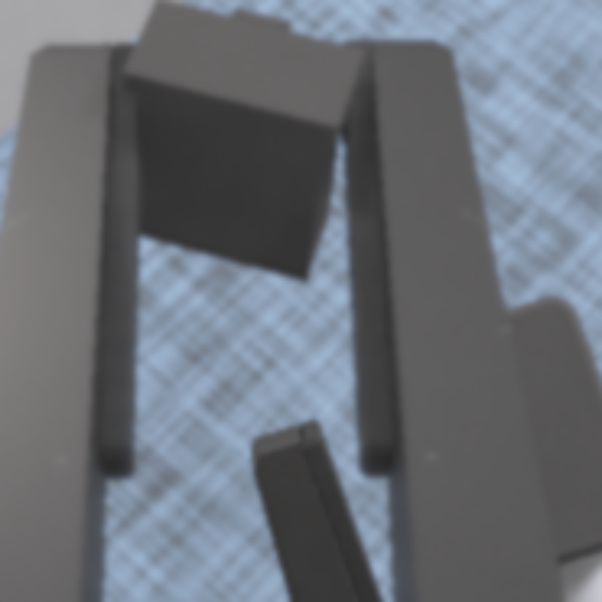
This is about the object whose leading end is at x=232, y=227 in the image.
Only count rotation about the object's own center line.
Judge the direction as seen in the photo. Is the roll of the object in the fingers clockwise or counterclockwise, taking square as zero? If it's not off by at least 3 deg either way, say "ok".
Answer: Clockwise
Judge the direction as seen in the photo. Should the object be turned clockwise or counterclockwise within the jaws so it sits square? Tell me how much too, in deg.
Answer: 17 deg counterclockwise
